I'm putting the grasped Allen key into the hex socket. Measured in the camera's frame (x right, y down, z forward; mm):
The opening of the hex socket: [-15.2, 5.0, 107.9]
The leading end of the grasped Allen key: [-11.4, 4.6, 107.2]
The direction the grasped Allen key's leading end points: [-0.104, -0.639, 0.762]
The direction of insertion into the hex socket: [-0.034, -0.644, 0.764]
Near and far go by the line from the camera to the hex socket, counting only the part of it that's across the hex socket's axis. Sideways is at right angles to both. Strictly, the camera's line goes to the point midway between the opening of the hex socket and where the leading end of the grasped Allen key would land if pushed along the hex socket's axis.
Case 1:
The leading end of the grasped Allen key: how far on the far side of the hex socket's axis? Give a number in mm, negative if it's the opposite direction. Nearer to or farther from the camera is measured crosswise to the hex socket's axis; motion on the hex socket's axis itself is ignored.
-1
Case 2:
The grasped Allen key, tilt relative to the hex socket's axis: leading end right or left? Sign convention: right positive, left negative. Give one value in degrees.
-3.9
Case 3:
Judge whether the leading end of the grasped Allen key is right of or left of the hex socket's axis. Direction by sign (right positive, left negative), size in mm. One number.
4
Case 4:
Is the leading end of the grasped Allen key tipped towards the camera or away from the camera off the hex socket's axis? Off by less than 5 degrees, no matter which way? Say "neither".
neither
